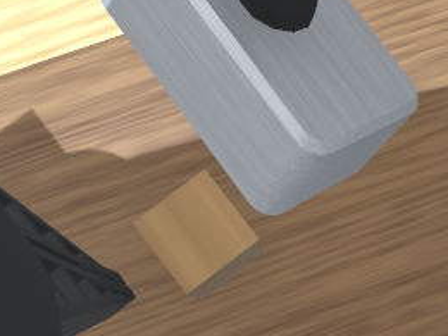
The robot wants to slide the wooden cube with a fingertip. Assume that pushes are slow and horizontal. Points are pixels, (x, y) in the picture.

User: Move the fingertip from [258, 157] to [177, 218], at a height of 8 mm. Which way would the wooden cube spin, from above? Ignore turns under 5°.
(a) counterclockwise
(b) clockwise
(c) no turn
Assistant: a
